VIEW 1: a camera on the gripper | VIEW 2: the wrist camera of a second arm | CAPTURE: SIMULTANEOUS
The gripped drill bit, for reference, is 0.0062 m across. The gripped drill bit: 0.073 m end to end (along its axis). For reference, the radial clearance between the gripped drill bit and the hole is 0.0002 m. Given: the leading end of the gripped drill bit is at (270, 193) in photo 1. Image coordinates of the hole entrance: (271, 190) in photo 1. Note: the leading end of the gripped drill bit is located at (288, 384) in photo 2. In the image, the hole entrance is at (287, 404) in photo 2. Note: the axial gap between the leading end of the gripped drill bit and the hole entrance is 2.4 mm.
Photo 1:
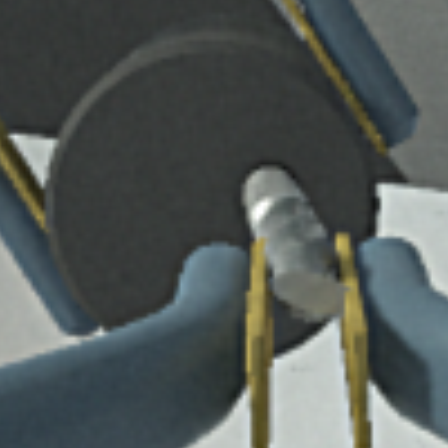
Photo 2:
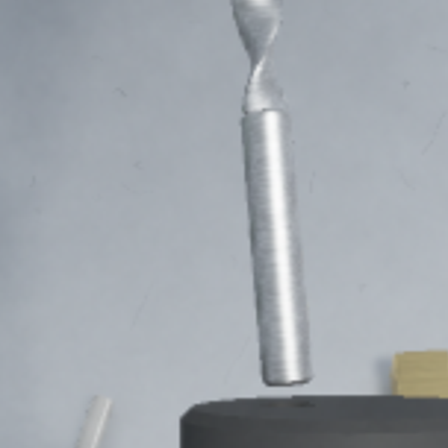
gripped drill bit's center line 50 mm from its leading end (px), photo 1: (294, 249)
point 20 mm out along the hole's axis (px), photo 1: (269, 221)
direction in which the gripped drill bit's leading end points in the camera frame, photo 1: [-0.05, 0.00, 1.00]
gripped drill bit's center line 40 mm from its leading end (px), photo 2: (261, 56)
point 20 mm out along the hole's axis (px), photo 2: (287, 238)
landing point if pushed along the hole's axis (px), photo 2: (288, 404)
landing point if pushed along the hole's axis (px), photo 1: (270, 190)
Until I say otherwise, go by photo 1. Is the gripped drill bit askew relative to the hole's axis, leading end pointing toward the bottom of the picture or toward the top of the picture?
down
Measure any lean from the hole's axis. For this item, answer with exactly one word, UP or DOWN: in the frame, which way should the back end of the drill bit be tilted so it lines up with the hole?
DOWN
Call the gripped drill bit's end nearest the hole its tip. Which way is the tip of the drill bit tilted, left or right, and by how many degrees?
Left, 3 degrees
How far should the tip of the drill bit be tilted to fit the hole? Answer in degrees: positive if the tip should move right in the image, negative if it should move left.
+3°
